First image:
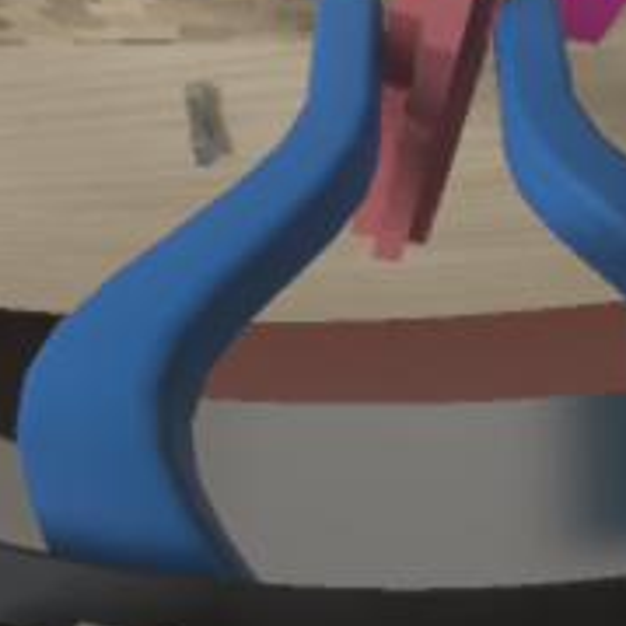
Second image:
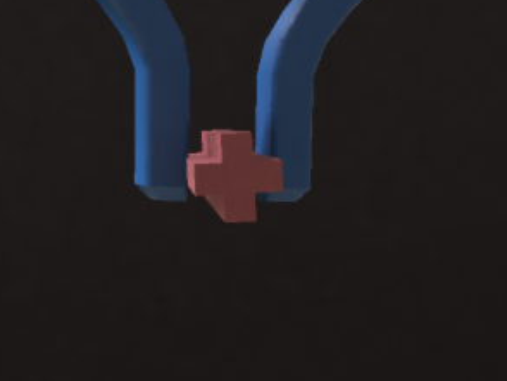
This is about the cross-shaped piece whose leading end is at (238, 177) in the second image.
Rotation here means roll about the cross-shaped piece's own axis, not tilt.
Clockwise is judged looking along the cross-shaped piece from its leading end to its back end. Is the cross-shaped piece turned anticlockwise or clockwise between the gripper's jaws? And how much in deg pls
4.1° anticlockwise
